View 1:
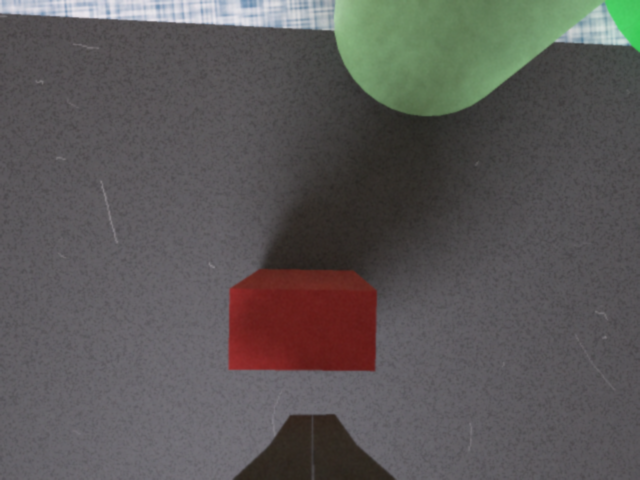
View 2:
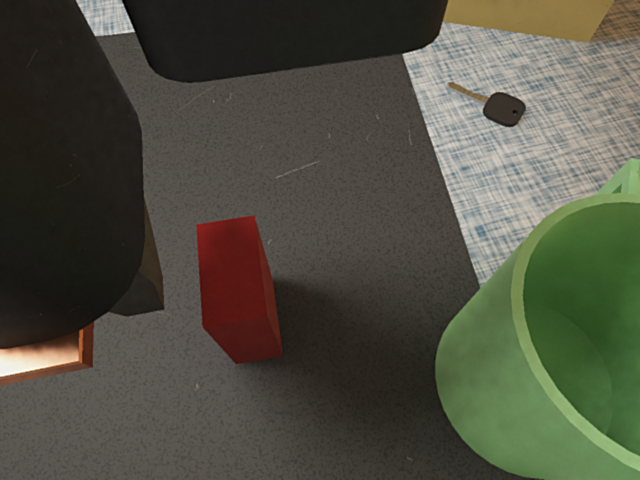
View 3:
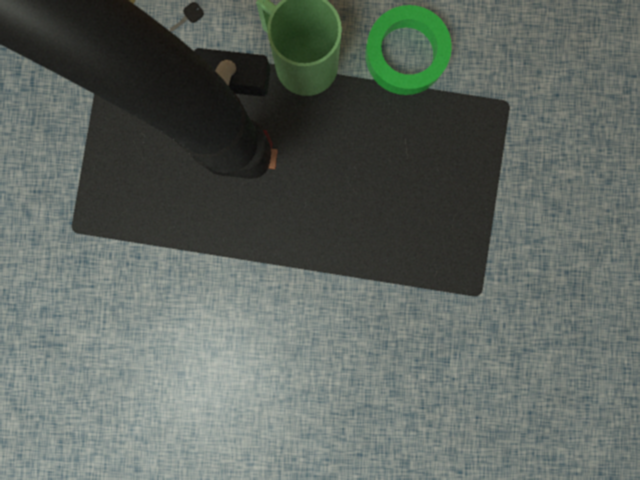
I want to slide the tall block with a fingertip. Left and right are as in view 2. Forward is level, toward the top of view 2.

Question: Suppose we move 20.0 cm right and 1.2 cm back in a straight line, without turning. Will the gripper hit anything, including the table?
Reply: Yes
